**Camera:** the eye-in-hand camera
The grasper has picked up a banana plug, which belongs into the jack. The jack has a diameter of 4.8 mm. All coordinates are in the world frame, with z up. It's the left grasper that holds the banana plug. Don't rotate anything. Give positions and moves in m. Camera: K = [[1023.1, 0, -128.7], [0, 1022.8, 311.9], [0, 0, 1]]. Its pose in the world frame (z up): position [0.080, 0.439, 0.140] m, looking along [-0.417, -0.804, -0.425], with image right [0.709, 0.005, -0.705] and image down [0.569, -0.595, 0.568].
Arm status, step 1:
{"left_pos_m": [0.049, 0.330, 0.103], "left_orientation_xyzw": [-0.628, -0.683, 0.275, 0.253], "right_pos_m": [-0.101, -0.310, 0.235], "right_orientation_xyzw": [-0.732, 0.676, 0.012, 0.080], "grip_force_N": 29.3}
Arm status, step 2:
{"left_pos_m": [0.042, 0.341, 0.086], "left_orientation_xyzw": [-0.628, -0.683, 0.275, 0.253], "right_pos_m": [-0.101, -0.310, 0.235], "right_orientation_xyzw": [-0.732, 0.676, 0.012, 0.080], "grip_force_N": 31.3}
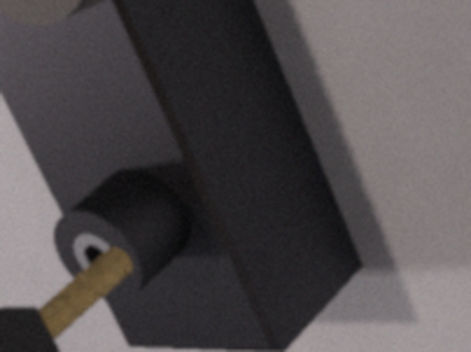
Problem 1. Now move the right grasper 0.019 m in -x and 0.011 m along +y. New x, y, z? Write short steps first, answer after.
Now at [-0.101, -0.310, 0.235]
Move by [-0.019, 0.011, 0.000]
x: -0.101 - 0.019 = -0.120
y: -0.310 + 0.011 = -0.299
z: 0.235 + 0.000 = 0.235
Final answer: [-0.120, -0.299, 0.235]
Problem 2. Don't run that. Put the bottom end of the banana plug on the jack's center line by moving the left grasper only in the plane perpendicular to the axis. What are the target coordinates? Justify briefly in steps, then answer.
Now at [0.042, 0.341, 0.086]
Move by [-0.013, -0.028, 0.000]
x: 0.042 - 0.013 = 0.029
y: 0.341 - 0.028 = 0.313
z: 0.086 + 0.000 = 0.086
Final answer: [0.029, 0.313, 0.086]
